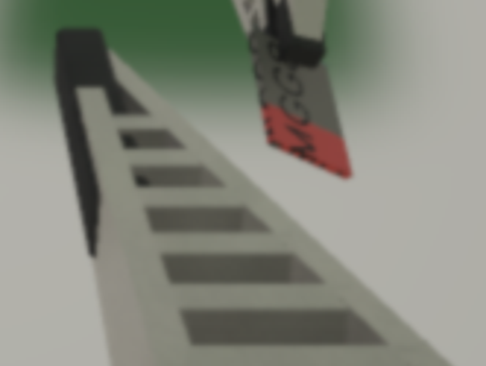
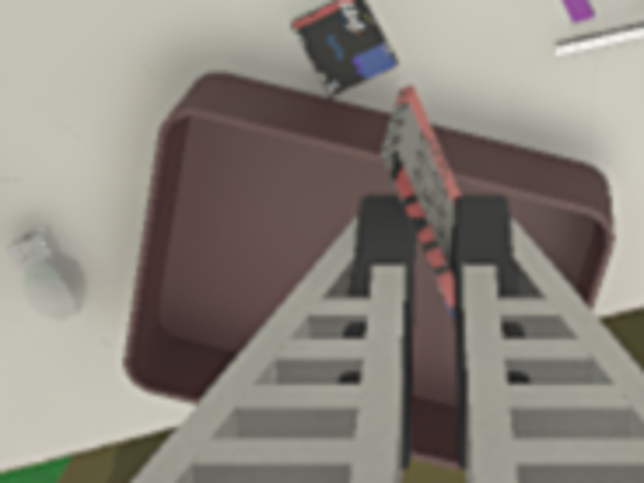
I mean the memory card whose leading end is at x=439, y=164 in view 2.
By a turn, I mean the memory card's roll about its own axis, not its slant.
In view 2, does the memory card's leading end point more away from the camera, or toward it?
Away
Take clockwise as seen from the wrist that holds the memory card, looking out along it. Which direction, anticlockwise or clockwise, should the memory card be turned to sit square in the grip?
Clockwise
